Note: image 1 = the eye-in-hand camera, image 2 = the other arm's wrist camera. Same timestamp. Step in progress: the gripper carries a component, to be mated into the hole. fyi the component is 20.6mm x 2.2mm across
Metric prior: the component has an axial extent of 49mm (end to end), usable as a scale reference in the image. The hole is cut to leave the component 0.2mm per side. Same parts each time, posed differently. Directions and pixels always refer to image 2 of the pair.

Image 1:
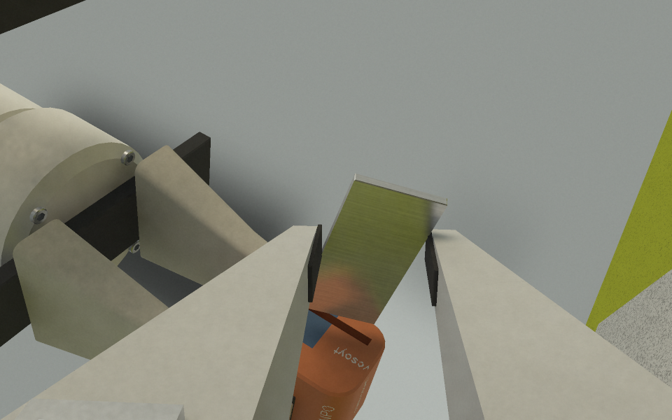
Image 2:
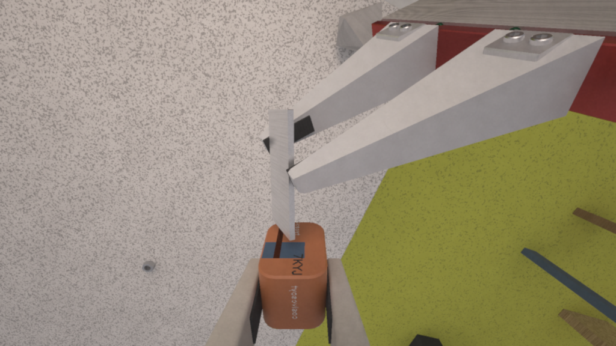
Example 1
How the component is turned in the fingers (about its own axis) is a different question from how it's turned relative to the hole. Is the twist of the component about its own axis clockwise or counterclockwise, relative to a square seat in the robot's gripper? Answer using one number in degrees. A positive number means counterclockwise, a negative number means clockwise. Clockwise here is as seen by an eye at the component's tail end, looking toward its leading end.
-2

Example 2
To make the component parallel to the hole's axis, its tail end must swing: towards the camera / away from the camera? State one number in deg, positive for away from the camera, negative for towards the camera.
-8

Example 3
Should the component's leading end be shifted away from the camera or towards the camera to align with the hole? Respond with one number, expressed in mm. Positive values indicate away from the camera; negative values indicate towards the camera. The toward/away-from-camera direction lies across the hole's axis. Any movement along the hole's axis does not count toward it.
0

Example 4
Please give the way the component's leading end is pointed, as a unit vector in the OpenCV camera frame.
[0.00, 0.97, 0.25]

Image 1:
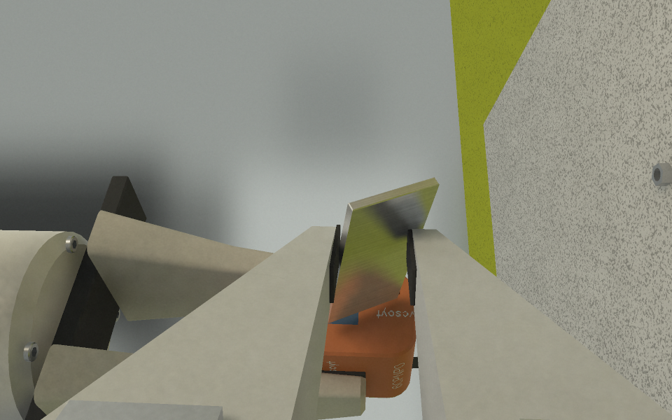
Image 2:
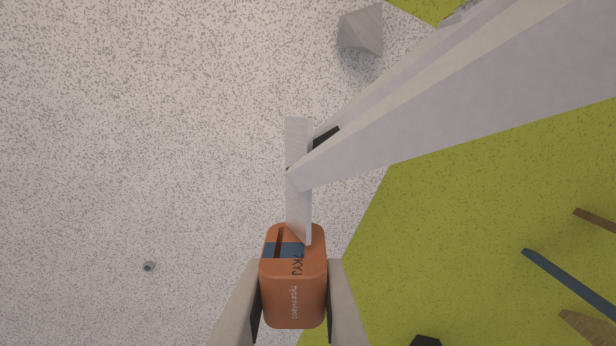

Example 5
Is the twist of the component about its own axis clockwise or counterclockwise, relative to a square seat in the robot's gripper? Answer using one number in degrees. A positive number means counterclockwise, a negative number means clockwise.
28

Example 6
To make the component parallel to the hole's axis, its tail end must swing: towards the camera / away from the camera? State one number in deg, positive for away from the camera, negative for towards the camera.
-8

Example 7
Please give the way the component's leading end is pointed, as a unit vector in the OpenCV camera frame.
[-0.01, 0.97, 0.24]

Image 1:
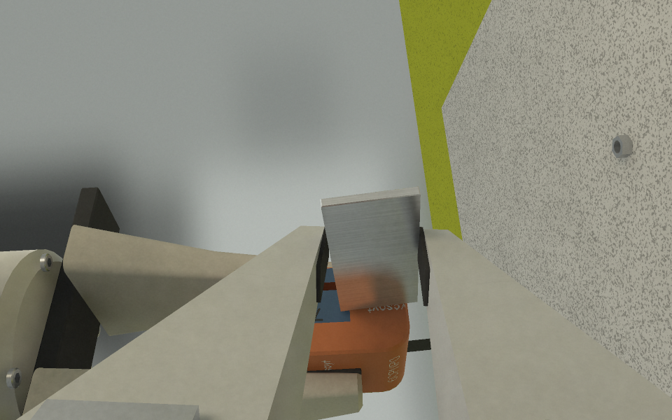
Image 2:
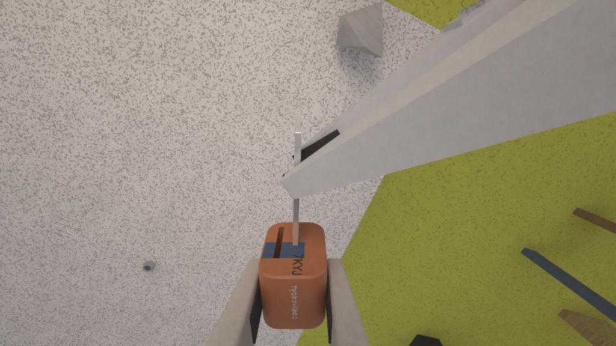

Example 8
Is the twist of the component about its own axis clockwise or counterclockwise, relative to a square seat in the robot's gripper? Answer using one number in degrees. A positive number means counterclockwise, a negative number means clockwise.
8

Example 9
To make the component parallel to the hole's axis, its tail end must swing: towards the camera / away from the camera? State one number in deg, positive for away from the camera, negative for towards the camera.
4

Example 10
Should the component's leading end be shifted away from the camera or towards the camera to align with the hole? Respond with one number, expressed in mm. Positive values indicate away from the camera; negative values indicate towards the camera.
-6

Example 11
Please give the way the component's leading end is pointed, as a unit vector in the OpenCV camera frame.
[-0.05, 0.90, 0.43]

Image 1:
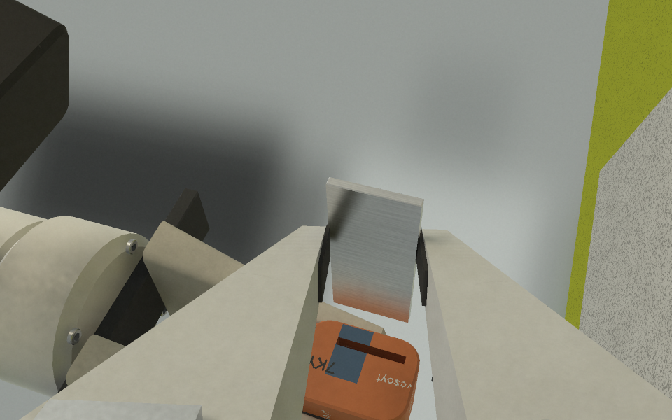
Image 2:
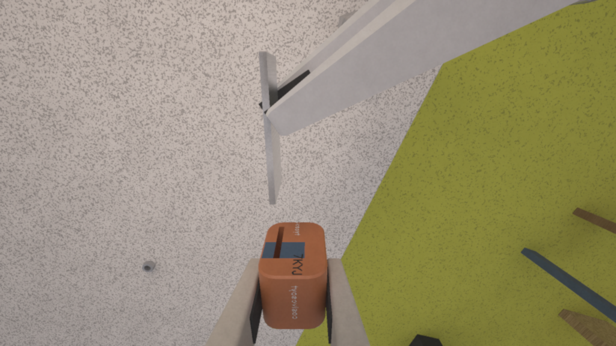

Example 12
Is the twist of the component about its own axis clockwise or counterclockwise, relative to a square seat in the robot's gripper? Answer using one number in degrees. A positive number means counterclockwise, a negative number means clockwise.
-15

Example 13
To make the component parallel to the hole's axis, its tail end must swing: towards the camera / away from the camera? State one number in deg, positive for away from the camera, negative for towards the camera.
0

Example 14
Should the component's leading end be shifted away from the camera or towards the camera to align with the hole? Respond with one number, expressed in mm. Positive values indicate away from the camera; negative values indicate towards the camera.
0

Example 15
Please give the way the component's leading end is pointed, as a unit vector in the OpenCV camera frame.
[0.00, 0.93, 0.38]
